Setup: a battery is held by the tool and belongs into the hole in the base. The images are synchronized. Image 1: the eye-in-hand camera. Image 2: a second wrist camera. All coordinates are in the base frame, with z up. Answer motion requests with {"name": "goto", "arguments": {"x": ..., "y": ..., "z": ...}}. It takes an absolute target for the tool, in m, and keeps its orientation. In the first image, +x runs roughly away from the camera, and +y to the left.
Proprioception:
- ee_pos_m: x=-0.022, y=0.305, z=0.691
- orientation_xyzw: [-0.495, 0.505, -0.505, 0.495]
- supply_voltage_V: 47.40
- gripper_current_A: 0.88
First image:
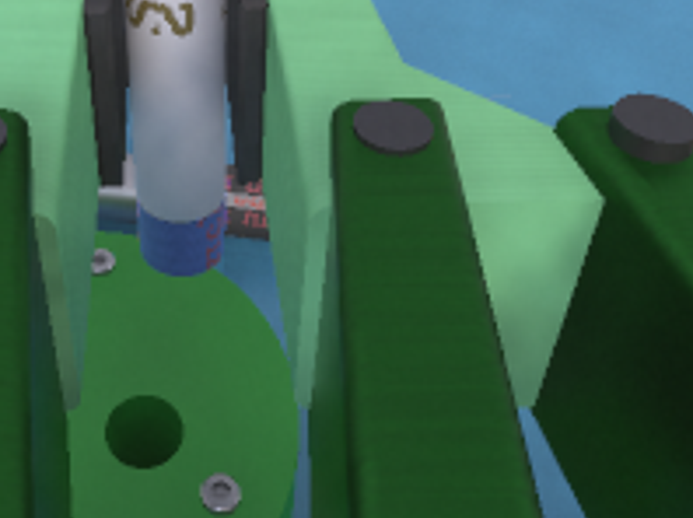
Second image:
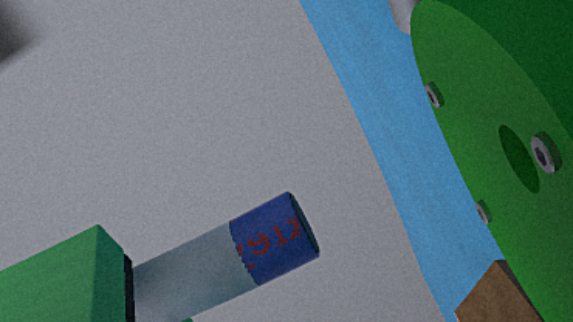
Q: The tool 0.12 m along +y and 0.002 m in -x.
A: {"name": "goto", "arguments": {"x": -0.024, "y": 0.425, "z": 0.691}}
